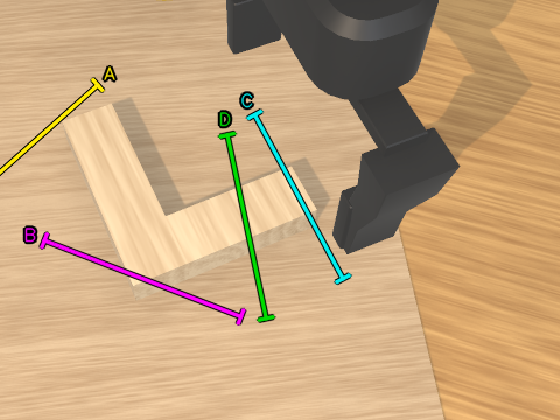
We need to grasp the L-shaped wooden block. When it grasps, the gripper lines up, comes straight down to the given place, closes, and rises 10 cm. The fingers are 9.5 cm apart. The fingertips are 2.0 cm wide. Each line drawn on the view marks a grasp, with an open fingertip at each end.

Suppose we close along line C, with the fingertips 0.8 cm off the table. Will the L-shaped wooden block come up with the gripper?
Yes
